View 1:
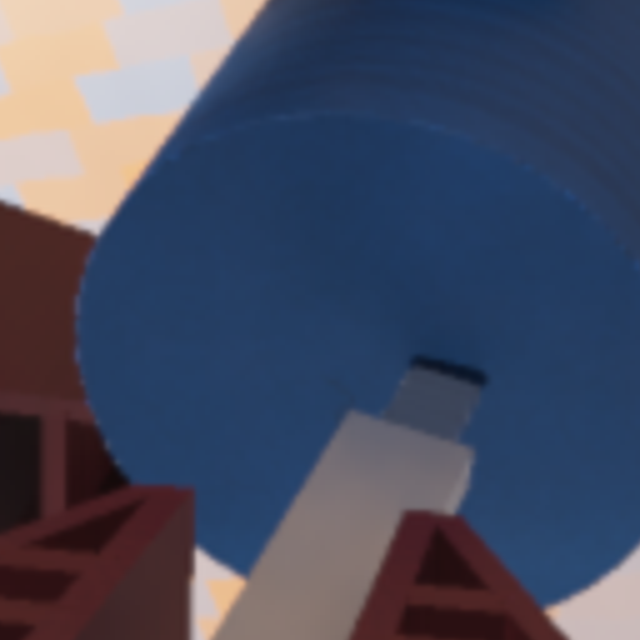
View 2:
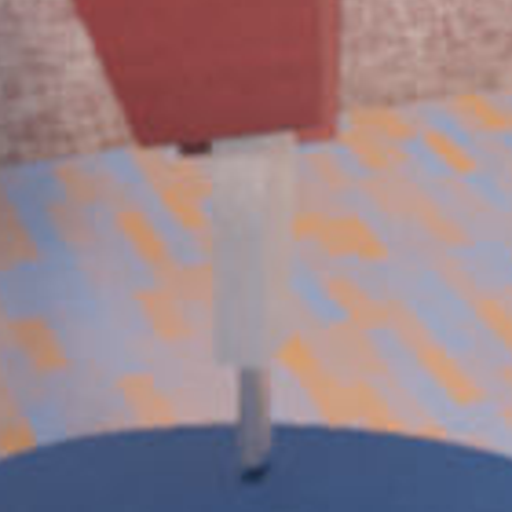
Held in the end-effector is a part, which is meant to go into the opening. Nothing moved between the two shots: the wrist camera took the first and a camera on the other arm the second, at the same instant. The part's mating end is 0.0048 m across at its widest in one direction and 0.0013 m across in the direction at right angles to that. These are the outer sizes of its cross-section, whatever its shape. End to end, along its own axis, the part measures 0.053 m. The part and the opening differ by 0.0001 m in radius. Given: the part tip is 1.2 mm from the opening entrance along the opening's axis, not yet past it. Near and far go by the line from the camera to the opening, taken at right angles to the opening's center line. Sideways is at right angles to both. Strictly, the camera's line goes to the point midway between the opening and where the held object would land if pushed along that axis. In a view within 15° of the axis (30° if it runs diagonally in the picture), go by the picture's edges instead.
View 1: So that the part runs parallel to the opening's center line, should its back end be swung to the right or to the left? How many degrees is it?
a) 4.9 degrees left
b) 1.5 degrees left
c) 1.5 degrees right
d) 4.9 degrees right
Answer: d
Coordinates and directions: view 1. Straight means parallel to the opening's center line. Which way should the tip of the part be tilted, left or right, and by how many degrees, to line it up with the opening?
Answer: Left, 4.9 degrees
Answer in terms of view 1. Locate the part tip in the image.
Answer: [445, 383]
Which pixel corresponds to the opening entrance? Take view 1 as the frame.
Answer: [448, 372]
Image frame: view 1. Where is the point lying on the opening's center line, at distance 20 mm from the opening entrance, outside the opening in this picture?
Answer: [369, 575]
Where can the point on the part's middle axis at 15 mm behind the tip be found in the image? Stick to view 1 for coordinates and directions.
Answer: [363, 531]
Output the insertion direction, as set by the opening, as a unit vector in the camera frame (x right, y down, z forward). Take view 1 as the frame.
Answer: [0.09, -0.56, 0.83]
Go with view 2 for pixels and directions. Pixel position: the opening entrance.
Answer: [254, 473]
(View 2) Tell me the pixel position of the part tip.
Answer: [254, 455]
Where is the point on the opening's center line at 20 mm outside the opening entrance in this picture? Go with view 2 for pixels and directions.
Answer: [252, 157]
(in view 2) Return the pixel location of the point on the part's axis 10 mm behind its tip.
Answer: [254, 304]
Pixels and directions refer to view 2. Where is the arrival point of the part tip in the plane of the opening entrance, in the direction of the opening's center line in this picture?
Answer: [254, 473]
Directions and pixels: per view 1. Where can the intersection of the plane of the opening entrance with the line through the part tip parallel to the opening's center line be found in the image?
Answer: [449, 372]
